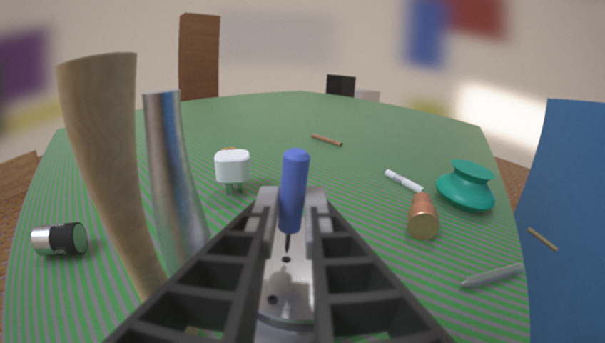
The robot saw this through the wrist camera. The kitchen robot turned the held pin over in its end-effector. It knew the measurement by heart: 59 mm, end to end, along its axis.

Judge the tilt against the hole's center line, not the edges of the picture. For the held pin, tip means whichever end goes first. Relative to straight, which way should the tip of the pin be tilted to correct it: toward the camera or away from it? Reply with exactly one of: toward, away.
toward
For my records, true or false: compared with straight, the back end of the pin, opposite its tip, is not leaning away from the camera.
True
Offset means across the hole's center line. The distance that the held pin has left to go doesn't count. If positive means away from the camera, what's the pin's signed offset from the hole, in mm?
-1.3 mm
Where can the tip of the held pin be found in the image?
(286, 253)
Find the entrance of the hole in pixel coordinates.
(286, 259)
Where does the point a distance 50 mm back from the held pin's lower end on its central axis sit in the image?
(295, 171)
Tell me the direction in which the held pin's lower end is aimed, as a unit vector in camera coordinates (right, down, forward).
[-0.11, 0.90, 0.43]
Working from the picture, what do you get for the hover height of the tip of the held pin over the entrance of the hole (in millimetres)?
6.1 mm
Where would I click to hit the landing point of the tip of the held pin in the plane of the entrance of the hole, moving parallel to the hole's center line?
(286, 261)
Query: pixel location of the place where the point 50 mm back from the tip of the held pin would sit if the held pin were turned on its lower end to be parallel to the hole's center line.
(288, 169)
